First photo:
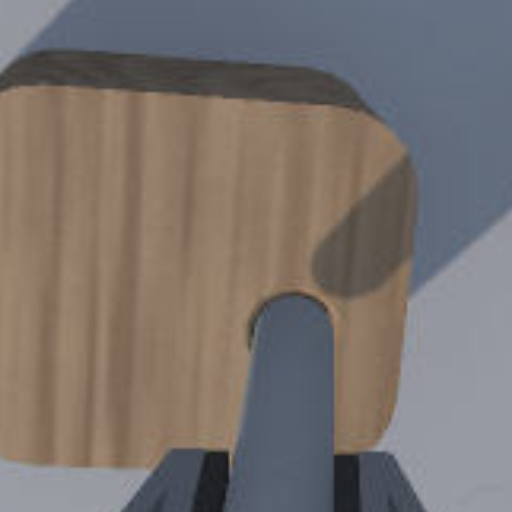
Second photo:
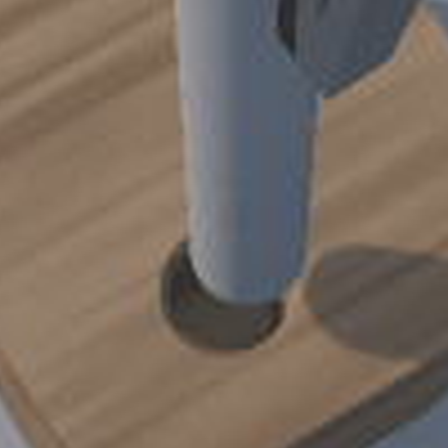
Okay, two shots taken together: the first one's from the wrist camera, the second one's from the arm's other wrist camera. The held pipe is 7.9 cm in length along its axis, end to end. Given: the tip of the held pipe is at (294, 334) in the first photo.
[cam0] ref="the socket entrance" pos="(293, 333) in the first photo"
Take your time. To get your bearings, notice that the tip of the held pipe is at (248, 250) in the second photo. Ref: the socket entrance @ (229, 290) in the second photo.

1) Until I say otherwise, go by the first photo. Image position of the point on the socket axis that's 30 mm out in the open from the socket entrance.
(316, 408)
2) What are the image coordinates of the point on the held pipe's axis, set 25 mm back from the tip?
(288, 398)
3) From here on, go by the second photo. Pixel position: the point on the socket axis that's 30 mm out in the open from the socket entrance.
(251, 189)
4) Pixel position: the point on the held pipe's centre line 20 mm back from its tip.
(249, 157)
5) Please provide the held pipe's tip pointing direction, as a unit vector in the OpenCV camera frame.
[-0.01, 0.25, 0.97]
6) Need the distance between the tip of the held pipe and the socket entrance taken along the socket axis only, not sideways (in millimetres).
7.3
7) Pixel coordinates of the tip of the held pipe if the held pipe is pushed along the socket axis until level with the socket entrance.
(243, 273)
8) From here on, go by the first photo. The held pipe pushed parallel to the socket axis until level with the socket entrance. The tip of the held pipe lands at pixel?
(289, 318)
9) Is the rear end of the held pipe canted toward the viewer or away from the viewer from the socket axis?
toward
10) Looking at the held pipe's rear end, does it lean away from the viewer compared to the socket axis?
no
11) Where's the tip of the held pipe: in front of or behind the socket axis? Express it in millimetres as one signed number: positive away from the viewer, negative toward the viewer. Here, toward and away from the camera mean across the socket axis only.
-2.1
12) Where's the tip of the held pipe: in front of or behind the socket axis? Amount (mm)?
2.1 mm in front
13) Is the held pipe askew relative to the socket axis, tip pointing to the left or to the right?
right
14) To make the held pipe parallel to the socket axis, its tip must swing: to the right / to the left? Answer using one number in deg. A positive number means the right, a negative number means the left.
-6
